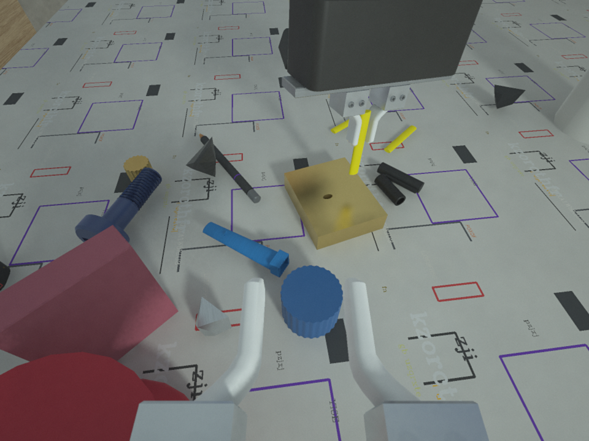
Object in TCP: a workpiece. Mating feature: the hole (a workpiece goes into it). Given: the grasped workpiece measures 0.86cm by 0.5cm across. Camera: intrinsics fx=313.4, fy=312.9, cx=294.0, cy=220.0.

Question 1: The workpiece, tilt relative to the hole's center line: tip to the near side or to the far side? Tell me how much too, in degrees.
0°

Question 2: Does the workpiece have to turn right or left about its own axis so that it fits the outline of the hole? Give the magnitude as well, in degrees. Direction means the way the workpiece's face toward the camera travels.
Unclear from this view: somewhere between 25° left and 8° right. A closer look or another angle would help.

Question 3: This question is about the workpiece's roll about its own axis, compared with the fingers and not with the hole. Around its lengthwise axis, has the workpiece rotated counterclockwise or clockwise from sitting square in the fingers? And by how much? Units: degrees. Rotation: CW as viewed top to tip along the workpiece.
Can't tell exactly from this view: somewhere between 4° clockwise and 29° counterclockwise. A closer look or another angle would help.

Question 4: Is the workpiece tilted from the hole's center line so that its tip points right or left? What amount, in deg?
0°

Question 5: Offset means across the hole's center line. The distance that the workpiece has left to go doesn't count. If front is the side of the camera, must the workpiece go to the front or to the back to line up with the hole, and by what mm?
To the front, 11.1 mm.

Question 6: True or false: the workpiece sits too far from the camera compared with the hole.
True
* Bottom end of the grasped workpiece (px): [353, 173]
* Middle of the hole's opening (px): [327, 196]
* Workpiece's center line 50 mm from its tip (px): [363, 121]
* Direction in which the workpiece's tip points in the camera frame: [0.00, 0.63, 0.78]
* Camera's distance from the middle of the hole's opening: 28.1 cm
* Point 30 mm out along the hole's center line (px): [330, 171]
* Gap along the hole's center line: 21.6 mm
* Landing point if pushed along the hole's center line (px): [349, 190]
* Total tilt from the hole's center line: 0°
